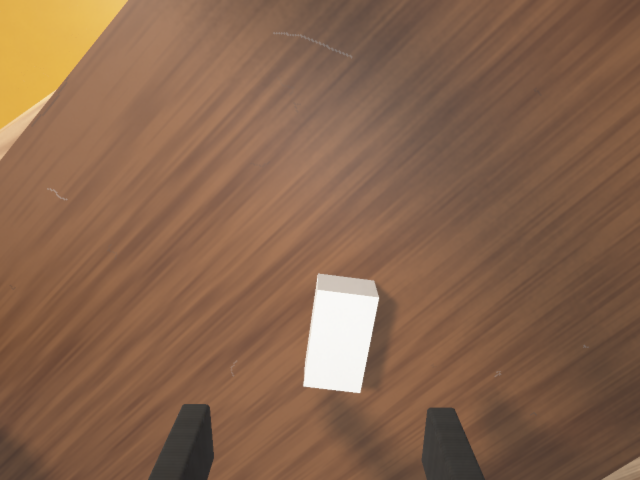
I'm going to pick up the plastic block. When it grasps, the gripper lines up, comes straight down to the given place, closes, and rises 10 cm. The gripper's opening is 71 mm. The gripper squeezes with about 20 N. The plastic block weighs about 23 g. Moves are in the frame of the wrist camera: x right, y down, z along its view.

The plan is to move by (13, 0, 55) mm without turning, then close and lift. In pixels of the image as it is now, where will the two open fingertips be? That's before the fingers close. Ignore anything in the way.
(269, 376) and (421, 379)

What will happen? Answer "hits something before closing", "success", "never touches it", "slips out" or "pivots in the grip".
never touches it

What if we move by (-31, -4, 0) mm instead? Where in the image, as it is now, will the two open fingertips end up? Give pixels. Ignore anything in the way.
(120, 419) and (331, 422)

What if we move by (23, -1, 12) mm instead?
(285, 413) and (479, 416)

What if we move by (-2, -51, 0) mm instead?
(206, 279) and (417, 282)

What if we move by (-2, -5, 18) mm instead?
(218, 395) and (405, 398)

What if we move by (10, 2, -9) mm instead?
(236, 450) and (463, 453)

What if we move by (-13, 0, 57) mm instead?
(217, 376) and (367, 378)
